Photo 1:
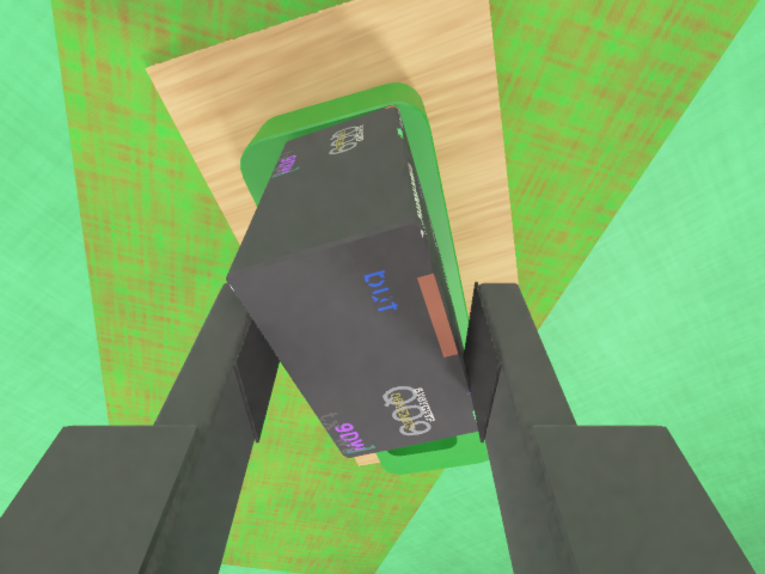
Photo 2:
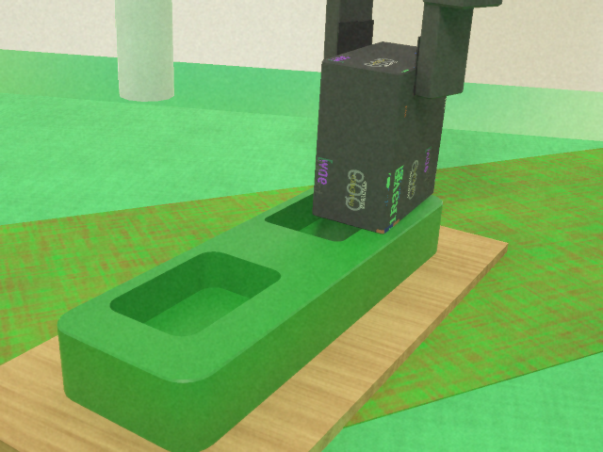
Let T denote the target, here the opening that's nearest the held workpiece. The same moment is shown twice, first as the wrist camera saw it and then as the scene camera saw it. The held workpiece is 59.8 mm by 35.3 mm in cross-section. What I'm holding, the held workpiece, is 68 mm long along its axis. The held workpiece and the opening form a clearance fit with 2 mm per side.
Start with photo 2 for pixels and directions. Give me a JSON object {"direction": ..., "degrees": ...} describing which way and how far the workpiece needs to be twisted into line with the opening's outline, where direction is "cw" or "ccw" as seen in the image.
{"direction": "cw", "degrees": 3}
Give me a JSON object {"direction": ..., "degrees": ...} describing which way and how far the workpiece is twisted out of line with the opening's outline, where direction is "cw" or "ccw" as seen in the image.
{"direction": "ccw", "degrees": 3}
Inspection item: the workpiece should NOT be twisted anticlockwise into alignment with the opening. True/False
True
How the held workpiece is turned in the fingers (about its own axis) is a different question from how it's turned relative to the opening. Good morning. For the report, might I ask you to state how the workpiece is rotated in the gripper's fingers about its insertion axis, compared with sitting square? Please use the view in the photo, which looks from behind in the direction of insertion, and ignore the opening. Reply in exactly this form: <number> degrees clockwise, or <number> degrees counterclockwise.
18 degrees counterclockwise
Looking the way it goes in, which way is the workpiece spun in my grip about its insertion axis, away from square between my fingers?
Counterclockwise
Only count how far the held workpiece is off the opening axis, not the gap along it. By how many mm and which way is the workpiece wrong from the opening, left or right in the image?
17 mm right
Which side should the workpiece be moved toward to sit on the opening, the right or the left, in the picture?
left
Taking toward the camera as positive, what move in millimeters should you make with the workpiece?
8 mm
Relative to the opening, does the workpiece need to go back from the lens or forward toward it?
Forward toward the lens, 8 mm.
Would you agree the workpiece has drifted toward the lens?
No
